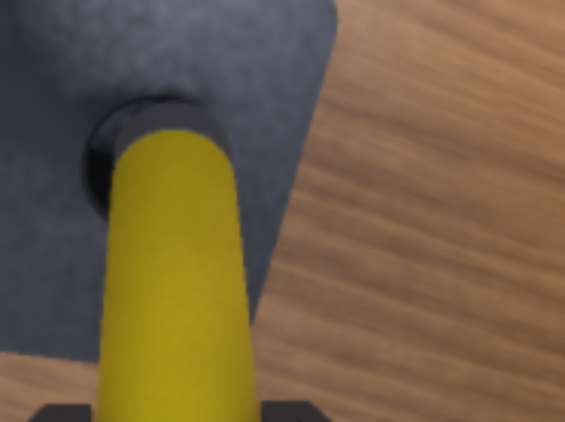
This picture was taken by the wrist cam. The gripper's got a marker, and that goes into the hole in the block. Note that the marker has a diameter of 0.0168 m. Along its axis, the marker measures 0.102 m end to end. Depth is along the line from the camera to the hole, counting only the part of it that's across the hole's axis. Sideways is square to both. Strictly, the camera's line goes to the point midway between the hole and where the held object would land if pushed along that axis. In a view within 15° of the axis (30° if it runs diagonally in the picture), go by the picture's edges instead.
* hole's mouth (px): (154, 167)
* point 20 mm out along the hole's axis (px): (178, 222)
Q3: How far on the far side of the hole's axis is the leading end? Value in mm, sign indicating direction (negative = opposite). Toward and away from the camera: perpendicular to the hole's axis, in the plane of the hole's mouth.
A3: -1.9
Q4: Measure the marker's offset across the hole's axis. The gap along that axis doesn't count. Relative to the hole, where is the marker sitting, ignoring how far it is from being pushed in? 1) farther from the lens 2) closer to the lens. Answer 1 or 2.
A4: 2
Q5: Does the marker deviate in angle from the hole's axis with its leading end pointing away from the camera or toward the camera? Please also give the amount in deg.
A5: 0.9° toward
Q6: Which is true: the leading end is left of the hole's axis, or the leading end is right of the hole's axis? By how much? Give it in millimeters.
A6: 3.2 mm right
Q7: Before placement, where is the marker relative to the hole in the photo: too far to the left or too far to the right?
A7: It's too far to the right.
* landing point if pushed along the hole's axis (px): (170, 147)
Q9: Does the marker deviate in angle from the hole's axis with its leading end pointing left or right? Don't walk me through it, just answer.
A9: right
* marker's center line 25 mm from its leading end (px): (174, 239)
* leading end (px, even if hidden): (173, 153)
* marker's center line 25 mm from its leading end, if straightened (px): (206, 223)
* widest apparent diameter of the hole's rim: 137 px
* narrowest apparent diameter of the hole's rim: 126 px
